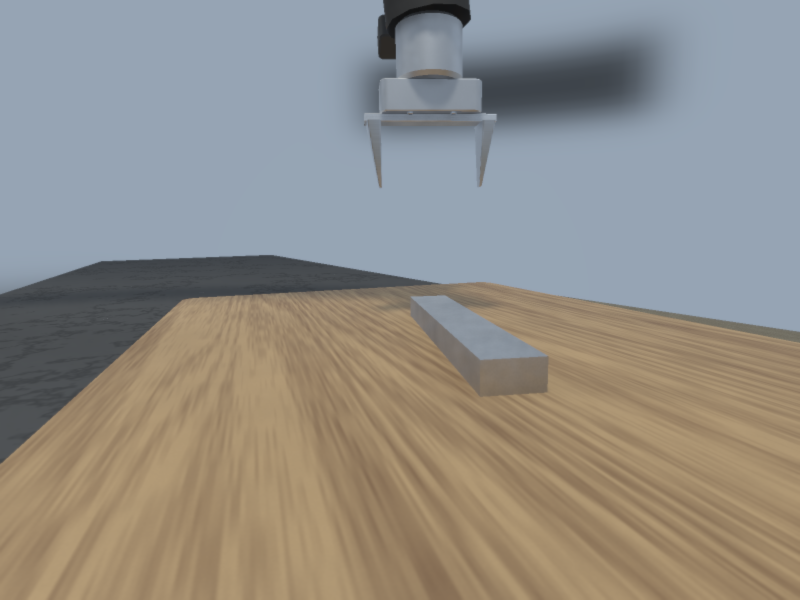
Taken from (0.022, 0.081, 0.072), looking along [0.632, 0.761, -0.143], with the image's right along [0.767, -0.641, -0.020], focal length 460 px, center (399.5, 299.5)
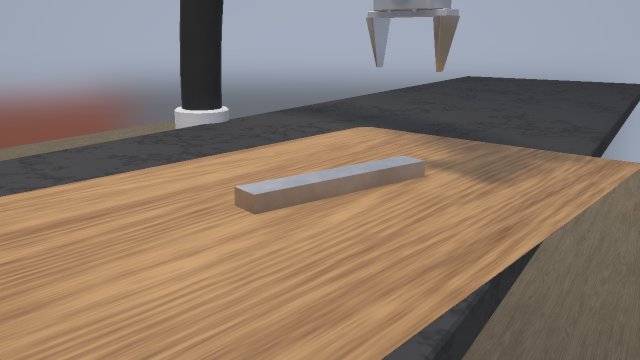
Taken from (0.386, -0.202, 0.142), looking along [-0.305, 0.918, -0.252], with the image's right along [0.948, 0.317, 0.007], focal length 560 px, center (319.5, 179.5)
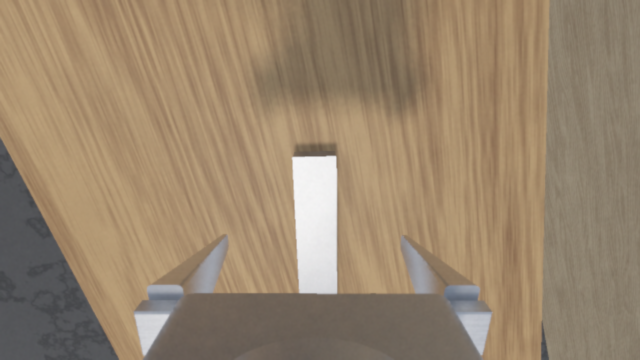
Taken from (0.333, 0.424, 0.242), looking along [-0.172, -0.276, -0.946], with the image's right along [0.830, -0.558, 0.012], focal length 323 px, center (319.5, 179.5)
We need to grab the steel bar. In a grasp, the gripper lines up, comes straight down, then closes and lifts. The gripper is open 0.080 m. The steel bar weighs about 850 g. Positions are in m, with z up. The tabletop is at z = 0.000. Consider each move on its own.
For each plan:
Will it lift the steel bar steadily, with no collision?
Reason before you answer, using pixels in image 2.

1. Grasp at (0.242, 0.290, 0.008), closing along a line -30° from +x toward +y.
Open fingertips: (311, 173) and (369, 190)
Their height above the table: 0.008 m
Way in: clear.
The fingers overlap it by 0.009 m from their tips.
Width at the pads: 0.031 m
Once gripped, the pads press on it head-on.
Weight: about 850 g
Center of mass: (339, 181), 0.001 m horizontally from the middle of where it's gripped
The pads can hold that.
Answer: Yes

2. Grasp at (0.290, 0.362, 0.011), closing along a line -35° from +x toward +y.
Open fingertips: (377, 158) and (432, 173)
Their height above the table: 0.011 m
Way in: clear.
The fingers overlap it by 0.006 m from their tips.
Width at the pads: 0.030 m
Once gripped, the pads press on it head-on.
Weight: about 850 g
Center of mass: (339, 181), 0.088 m horizontally from the middle of where it's gripped
That's more twist than the pads can resist.
Answer: No

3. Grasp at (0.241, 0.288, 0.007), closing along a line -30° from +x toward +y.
Open fingertips: (310, 174) and (368, 191)
Their height above the table: 0.007 m
Way in: clear.
The fingers overlap it by 0.010 m from their tips.
Width at the pads: 0.031 m
Once gripped, the pads press on it head-on.
Weight: about 850 g
Center of mass: (339, 181), 0.001 m horizontally from the middle of where it's gripped
The pads can hold that.
Answer: Yes

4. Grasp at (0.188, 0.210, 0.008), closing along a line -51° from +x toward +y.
Open fingertips: (240, 186) and (261, 212)
Their height above the table: 0.008 m
Way in: clear.
The fingers overlap it by 0.009 m from their tips.
Width at the pads: 0.034 m
Once gripped, the pads press on it about 10° from head-on.
Weight: about 850 g
Center of mass: (339, 181), 0.098 m horizontally from the middle of where it's gripped
That's more twist than the pads can resist.
Answer: No

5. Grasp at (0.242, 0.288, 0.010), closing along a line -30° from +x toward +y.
Open fingertips: (310, 172) and (369, 188)
Their height above the table: 0.010 m
Way in: clear.
The fingers overlap it by 0.007 m from their tips.
Width at the pads: 0.031 m
Once gripped, the pads press on it head-on.
Weight: about 850 g
Center of mass: (339, 181), 0.001 m horizontally from the middle of where it's gripped
The pads can hold that.
Answer: Yes

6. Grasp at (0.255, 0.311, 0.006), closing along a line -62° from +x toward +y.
Open fingertips: (349, 169) and (367, 190)
Their height above the table: 0.006 m
Way in: clear.
The fingers overlap it by 0.011 m from their tips.
Width at the pads: 0.042 m
Once gripped, the pads press on it about 30° from head-on.
Weight: about 850 g
Center of mass: (339, 181), 0.024 m horizontally from the middle of where it's gripped
That's more twist than the pads can resist.
Answer: No
